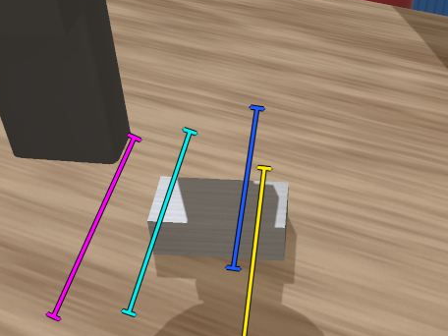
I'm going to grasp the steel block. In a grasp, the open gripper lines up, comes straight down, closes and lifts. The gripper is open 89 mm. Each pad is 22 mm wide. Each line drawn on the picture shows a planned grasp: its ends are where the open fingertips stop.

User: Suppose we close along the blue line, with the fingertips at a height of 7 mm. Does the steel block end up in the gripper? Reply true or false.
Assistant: true
